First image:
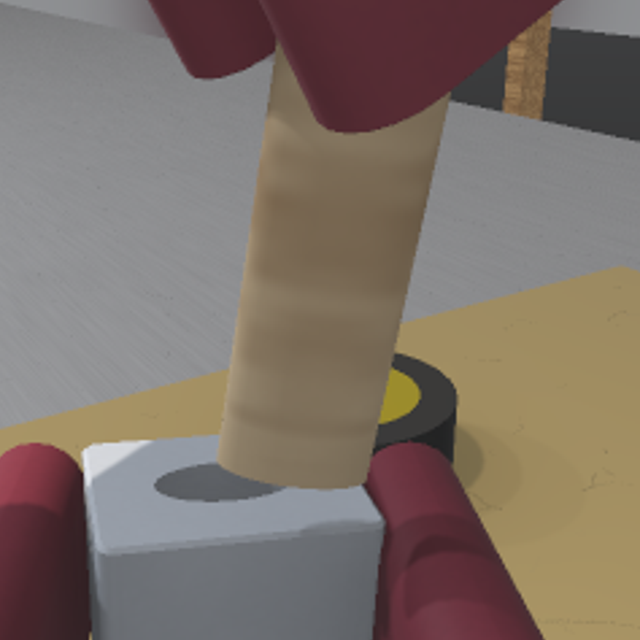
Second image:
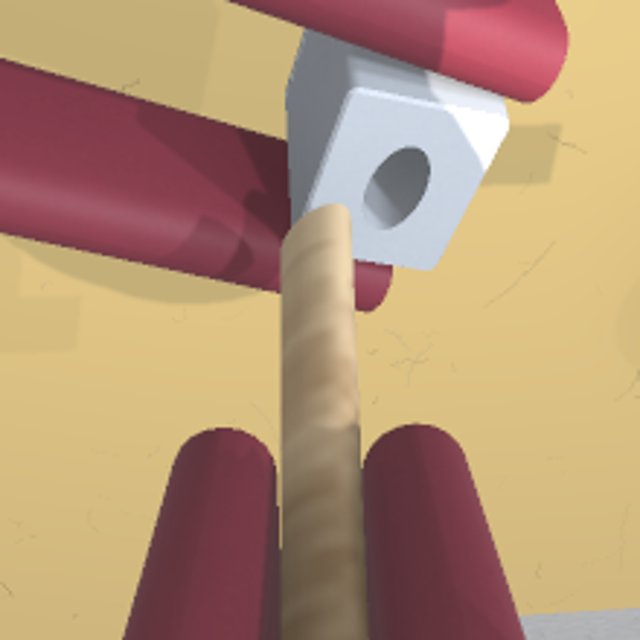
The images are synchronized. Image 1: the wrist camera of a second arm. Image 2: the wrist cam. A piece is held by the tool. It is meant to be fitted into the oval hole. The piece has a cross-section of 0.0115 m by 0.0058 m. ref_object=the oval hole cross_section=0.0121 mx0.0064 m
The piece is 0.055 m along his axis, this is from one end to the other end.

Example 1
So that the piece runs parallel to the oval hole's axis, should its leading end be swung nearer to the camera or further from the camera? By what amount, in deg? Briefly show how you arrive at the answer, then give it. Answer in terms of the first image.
Leading end at [291, 468]
20 mm back along its center line: [338, 208]
If it were straight, that would be at [306, 207]
The difference has a component of 1.9 px further from the camera
At about 3.97 px/mm, that's 1.9 / 3.97 = 0.5 mm
Its tail end leans asin(0.5 / 20) = 1° that way, so its leading end points nearer to the camera
Answer: 1° further

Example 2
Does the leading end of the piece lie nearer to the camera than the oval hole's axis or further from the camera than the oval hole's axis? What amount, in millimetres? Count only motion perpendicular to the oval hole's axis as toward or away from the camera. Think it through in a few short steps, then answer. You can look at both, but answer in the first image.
The first image: leading end at [291, 468], oval hole at [225, 481]
The second image: leading end at [315, 236], oval hole at [395, 189]
Let g be the gap along the axis, d the offset away from the first image's camera, and s the offset to the right in the first image
s ≈ 5.3 mm
In the first image it looks 1.1 mm out along the axis: 0.86 g + 0.51 d - 0.02 s = 1.1
In the second image it looks -9.0 mm across the axis (right is positive): 0.78 d - 0.63 s = -9.0
Solving: g = 5.7 mm, d = -7.3 mm
Answer: 7.3 mm nearer

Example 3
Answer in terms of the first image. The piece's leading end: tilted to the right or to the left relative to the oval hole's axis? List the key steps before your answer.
Leading end at [291, 468]
20 mm back along its center line: [338, 208]
If it were straight, that would be at [306, 207]
The difference has a component of 33.0 px to the right
At about 15.02 px/mm, that's 33.0 / 15.02 = 2.2 mm
Its tail end leans asin(2.2 / 20) = 6° that way, so its leading end points to the left
Answer: Left

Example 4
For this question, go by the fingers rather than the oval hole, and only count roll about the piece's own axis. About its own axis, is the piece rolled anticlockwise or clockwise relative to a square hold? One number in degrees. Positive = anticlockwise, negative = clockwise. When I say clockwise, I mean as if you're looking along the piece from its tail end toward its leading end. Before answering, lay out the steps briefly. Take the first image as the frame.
Across its leading end, its midline runs from [218, 459] to [364, 477]
Square in the fingers, that would run from [226, 478] to [352, 459]
So it's rolled about 28° clockwise
Answer: -28

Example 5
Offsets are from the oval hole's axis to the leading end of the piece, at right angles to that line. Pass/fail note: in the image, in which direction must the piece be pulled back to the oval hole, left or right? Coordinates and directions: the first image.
Left

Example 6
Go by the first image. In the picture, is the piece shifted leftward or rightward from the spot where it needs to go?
It's shifted rightward.

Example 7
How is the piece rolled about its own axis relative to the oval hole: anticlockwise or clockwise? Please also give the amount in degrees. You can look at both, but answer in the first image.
12° clockwise
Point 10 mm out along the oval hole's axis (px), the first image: [227, 373]
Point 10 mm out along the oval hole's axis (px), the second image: [405, 257]
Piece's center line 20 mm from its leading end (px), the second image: [318, 402]
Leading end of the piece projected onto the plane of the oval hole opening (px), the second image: [312, 199]
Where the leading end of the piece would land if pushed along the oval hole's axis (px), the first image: [288, 531]

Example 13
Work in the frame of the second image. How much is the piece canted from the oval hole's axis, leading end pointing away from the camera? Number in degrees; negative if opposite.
-6

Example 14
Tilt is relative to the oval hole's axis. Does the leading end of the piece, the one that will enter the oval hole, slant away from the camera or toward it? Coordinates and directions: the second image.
toward
